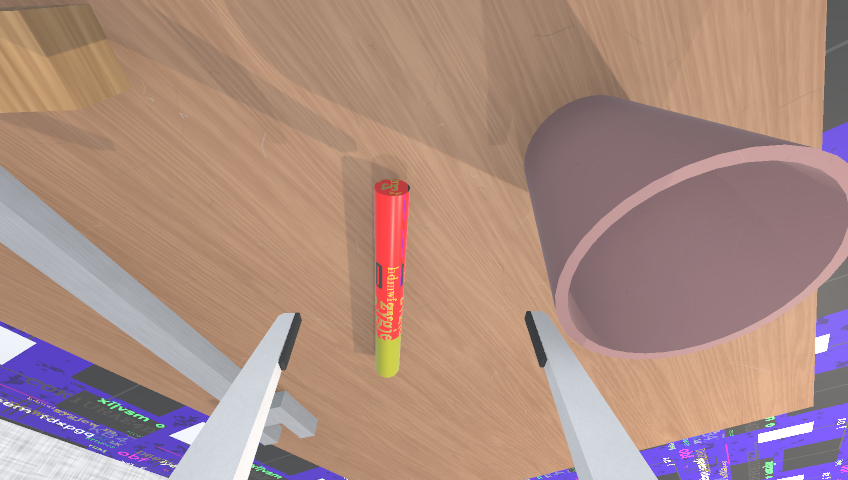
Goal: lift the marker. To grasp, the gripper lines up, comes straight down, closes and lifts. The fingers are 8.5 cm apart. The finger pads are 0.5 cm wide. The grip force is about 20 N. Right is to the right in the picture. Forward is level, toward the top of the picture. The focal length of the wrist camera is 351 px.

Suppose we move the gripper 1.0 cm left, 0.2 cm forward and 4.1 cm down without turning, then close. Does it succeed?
No.

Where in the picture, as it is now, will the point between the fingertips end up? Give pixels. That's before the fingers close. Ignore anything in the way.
(391, 245)

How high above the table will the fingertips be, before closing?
1.8 cm

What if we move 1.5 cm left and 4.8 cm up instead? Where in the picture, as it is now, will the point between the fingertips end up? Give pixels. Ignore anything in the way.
(357, 454)

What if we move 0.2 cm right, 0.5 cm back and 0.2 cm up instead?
(419, 328)
